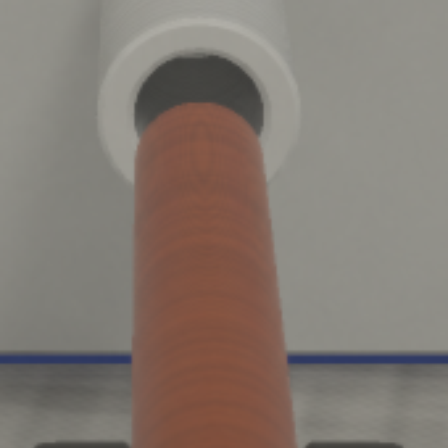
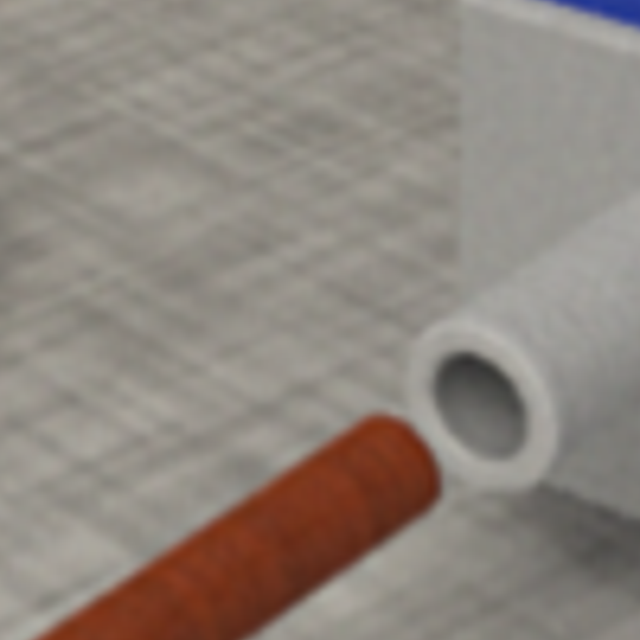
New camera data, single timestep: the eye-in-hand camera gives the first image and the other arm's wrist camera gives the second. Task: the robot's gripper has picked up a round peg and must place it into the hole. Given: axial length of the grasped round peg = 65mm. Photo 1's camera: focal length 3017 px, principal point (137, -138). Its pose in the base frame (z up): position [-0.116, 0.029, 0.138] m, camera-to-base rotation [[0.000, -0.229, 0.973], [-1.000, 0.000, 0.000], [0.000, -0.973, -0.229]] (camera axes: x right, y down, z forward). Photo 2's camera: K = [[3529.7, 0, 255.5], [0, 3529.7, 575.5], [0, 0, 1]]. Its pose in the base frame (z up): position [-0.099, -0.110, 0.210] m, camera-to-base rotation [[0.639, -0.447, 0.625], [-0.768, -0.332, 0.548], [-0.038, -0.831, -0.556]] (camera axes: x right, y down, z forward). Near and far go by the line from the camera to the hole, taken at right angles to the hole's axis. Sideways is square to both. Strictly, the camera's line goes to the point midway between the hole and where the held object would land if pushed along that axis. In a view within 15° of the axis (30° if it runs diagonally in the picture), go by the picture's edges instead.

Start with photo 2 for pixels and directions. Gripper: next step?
It's lined up and straight, so push it straight in.
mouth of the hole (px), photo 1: (199, 117)
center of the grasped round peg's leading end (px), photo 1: (199, 164)
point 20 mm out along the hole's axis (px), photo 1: (205, 218)
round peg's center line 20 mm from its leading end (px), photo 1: (205, 274)
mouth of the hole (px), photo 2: (476, 410)
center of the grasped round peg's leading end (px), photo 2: (395, 465)
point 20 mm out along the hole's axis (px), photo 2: (305, 529)
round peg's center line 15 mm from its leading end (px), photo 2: (263, 557)
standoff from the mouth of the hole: 9 mm
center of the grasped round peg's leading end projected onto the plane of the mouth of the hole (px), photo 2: (474, 410)
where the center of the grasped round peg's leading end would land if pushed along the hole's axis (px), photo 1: (196, 118)
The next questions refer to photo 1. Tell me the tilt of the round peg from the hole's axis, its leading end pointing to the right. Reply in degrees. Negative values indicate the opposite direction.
0
